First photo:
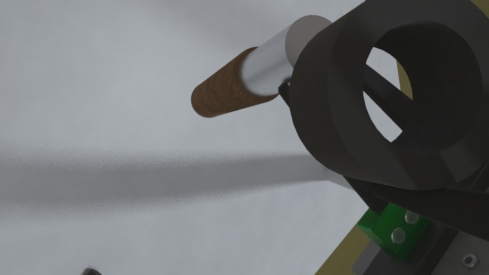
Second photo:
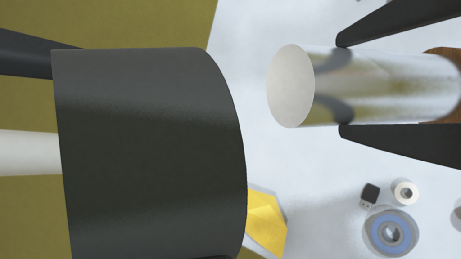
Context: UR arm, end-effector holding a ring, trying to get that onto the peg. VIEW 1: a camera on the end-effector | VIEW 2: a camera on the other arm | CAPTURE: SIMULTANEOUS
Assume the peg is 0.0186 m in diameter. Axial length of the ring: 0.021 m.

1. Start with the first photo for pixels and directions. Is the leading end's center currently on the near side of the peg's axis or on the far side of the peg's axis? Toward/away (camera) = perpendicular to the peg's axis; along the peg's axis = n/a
near side
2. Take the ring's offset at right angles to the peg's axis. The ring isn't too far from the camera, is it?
No, it isn't.
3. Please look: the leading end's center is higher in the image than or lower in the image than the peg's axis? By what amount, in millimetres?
16.2 mm lower
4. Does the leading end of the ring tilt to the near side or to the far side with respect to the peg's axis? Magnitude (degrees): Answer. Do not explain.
5 degrees to the far side
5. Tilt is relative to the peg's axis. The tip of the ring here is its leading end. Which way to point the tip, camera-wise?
Toward the camera.
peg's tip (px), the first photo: (315, 47)
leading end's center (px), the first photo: (365, 98)
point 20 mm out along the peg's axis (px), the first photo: (352, 28)
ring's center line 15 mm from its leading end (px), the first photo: (404, 90)
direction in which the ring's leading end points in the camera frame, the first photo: [-0.20, 0.00, 0.98]
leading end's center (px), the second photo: (201, 157)
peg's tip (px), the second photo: (288, 86)
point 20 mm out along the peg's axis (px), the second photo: (204, 85)
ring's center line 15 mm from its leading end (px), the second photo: (108, 170)
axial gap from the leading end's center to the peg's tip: 25.8 mm
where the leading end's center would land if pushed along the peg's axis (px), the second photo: (322, 147)
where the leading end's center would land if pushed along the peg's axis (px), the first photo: (314, 107)
